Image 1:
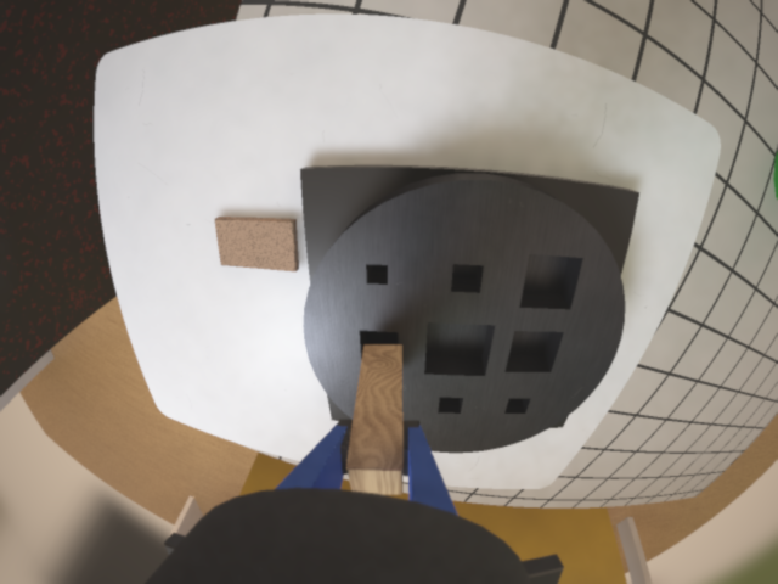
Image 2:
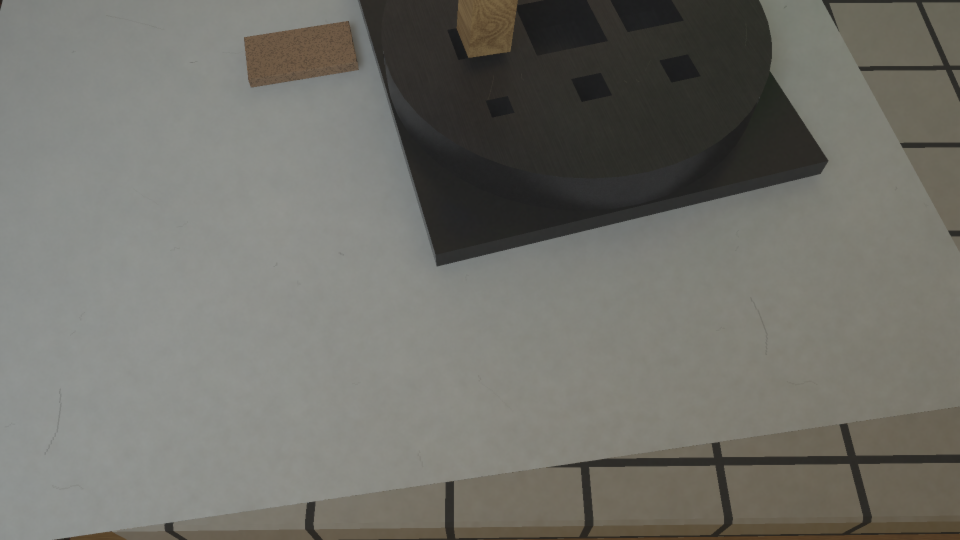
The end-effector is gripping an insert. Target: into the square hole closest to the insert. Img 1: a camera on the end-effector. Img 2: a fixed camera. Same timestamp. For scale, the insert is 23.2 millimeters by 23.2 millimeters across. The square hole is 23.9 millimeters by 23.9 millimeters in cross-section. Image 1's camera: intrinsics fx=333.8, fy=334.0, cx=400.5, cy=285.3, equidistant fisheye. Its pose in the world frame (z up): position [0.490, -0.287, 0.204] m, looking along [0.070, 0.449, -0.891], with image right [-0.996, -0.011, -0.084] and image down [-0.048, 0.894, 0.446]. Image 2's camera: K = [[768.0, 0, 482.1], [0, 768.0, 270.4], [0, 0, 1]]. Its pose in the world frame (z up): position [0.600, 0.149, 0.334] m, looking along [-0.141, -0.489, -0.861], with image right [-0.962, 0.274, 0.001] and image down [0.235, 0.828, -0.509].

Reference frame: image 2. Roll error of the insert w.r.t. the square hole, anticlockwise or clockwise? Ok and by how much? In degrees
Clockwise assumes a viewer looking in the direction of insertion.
Anticlockwise, 1°
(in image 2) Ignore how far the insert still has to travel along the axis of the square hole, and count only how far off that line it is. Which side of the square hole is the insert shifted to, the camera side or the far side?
The camera side, 5 mm.
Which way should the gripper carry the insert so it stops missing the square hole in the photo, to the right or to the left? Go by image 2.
It should carry it to the left.
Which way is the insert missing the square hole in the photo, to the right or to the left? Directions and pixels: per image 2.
It's missing it to the right.
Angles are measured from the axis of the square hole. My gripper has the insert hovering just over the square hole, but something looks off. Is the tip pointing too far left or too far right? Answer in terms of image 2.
Too far left.
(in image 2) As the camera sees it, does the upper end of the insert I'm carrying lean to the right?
Yes
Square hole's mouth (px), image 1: [378, 346]
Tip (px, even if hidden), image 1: [383, 359]
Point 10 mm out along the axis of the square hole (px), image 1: [376, 356]
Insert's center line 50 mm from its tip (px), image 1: [379, 419]
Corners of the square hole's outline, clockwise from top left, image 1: [359, 330], [397, 332], [397, 362], [361, 360]
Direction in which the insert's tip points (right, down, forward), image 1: [0.00, -0.44, 0.90]
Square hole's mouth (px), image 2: [473, 40]
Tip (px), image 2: [483, 41]
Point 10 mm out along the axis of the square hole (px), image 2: [473, 26]
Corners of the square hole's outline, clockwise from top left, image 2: [447, 29], [488, 21], [501, 51], [458, 60]
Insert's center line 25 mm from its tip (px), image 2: [487, 2]
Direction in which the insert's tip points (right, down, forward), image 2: [-0.08, 0.53, 0.84]
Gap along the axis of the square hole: 4 mm
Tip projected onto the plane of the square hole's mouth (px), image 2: [483, 47]
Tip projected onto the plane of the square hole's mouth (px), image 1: [384, 354]
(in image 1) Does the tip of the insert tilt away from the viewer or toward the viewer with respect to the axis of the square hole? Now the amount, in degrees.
Away, 1°
